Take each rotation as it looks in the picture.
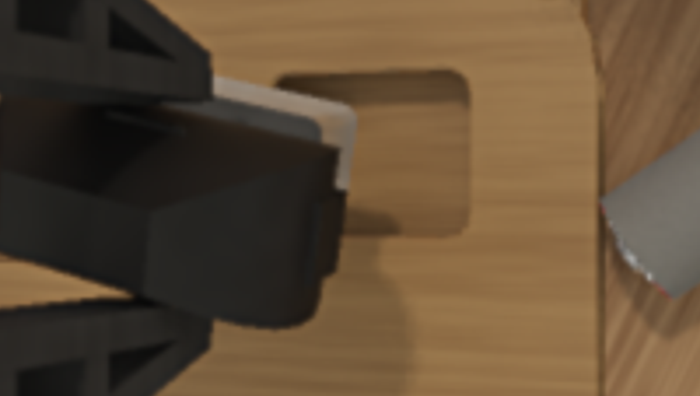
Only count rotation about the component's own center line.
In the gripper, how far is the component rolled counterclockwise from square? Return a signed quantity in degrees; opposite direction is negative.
-13.6
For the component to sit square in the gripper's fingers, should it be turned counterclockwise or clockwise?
Counterclockwise
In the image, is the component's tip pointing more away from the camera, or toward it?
Away
